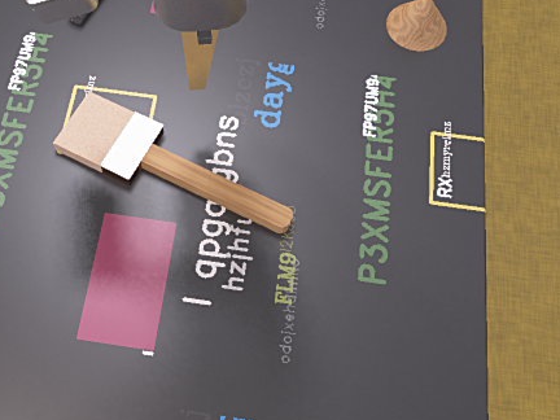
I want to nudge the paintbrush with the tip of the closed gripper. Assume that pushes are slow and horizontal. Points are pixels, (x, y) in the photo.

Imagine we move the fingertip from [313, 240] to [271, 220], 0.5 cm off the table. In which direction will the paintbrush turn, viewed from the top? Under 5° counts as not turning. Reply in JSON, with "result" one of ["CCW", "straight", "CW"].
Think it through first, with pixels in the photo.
In the photo, it goes mostly left.
The center of mass is at [150, 157].
The push's line passes through the center of mass.
Pushing left, through the center of mass, slides it with almost no turn.
Answer: {"result": "straight"}
